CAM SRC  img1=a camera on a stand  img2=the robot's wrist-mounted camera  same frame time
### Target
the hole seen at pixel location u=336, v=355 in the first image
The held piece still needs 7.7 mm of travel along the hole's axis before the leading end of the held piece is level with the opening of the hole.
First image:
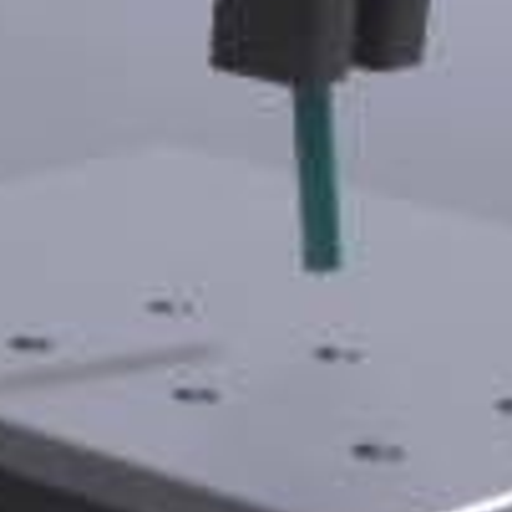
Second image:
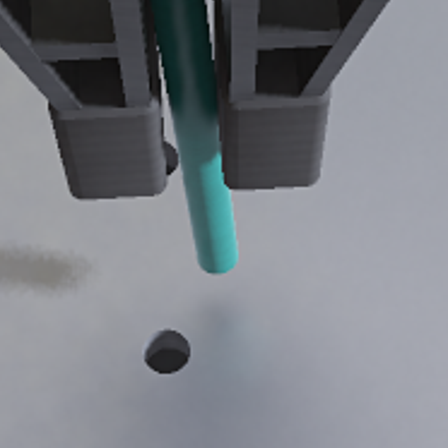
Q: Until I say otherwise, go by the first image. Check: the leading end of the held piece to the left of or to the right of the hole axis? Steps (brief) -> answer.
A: Leading end at x=323, y=268, hole at x=336, y=355
Gap along the axis ≈ 7.7 mm
Pushed straight in, it lands at x=317, y=330
Its miss has a component of 20.5 px to the left
Scale that way ≈ 8.68 px/mm
Offset = 20.5 / 8.68 = 2.4 mm
So: left

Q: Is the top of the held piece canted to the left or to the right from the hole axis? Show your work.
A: Leading end at x=323, y=268
20 mm back along its center line: x=312, y=105
If it were straight, that would be at x=336, y=105
The difference has a component of 23.8 px to the left
At about 8.73 px/mm, that's 23.8 / 8.73 = 2.7 mm
Its top leans asin(2.7 / 20) = 8° that way, so its leading end points to the right
So: left

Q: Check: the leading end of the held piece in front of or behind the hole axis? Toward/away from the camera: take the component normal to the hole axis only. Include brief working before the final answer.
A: The first image: leading end at x=323, y=268, hole at x=336, y=355
The second image: leading end at x=217, y=257, hole at x=166, y=351
Let g be the gap along the axis, d the offset away from the first image's camera, and s the offset to the right in the first image
s ≈ -2.4 mm
In the first image it looks 10.2 mm out along the axis: 0.96 g + 0.28 d = 10.2
In the second image it looks 7.0 mm across the axis (right is positive): 0.84 d + 0.54 s = 7.0
Solving: g = 7.7 mm, d = 9.9 mm
So: behind

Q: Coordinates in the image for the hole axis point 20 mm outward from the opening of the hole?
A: x=350, y=190

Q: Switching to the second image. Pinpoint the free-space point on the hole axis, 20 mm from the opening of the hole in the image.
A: x=156, y=278

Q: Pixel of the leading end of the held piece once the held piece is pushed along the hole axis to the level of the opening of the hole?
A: x=218, y=286

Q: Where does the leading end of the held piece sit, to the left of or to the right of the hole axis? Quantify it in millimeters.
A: right, 6.6 mm

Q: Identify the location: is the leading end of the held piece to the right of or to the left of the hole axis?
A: right

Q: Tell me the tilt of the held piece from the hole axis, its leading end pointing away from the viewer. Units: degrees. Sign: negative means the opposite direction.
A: -7
